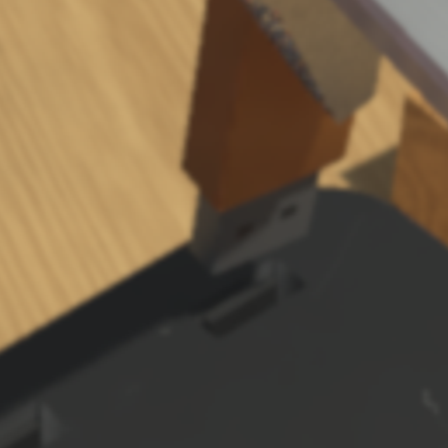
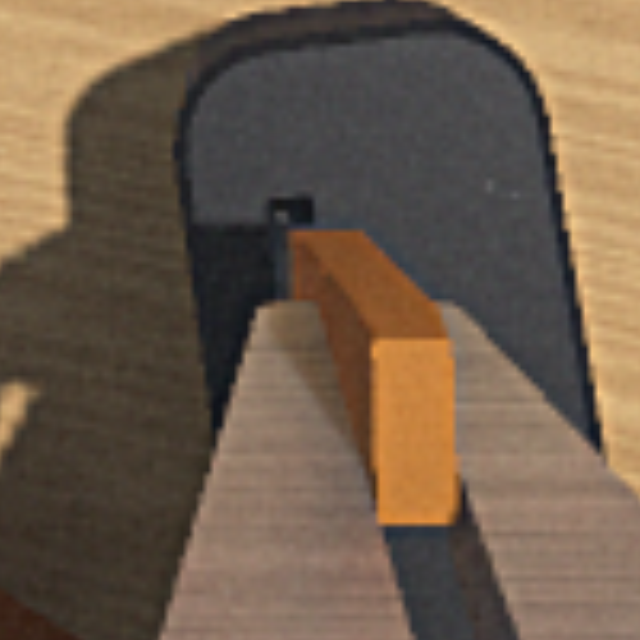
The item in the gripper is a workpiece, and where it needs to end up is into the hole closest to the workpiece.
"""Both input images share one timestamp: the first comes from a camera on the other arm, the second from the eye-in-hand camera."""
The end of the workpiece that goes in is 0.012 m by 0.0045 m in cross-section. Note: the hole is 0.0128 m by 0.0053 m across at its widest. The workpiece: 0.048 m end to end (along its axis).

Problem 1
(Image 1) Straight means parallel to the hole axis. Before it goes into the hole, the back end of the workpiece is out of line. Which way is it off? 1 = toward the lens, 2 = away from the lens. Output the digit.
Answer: 1
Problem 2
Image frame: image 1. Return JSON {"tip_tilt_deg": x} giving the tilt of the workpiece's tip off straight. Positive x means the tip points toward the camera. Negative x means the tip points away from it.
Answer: {"tip_tilt_deg": -4.8}
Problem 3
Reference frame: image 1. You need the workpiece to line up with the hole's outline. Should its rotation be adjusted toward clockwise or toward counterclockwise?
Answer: It should be adjusted toward counterclockwise.
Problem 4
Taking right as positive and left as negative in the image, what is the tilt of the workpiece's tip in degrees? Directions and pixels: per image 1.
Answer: -4.8°
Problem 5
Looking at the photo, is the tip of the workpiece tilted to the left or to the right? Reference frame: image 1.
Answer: To the left.
